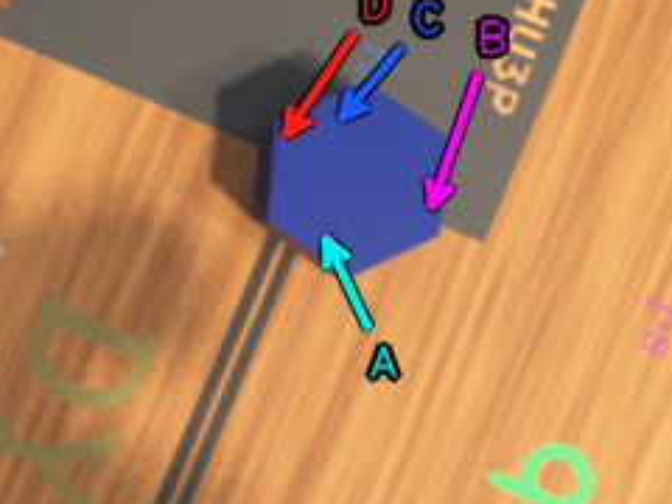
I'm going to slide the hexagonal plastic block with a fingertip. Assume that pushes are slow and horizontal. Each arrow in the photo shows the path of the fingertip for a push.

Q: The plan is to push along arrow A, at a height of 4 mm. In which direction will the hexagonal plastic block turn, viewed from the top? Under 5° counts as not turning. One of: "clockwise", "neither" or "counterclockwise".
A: clockwise
